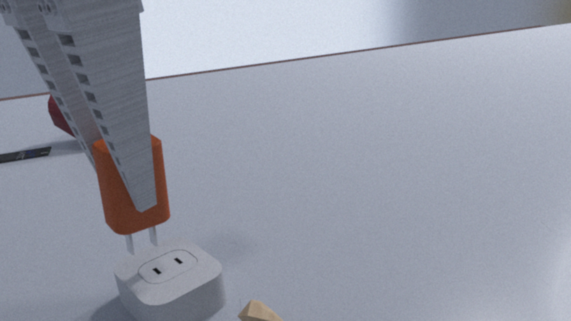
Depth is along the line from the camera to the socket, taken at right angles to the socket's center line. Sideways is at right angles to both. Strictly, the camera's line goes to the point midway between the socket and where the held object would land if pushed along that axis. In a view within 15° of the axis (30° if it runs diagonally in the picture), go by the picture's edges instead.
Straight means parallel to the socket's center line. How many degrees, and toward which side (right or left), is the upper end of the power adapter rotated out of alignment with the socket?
3° to the right
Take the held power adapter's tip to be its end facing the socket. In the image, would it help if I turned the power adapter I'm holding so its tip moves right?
Yes
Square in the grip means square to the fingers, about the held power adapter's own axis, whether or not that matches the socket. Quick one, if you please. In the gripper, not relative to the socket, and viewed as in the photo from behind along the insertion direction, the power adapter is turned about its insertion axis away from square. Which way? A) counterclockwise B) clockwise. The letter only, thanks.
B
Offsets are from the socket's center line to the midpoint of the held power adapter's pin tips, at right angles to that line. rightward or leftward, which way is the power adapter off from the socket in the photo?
leftward
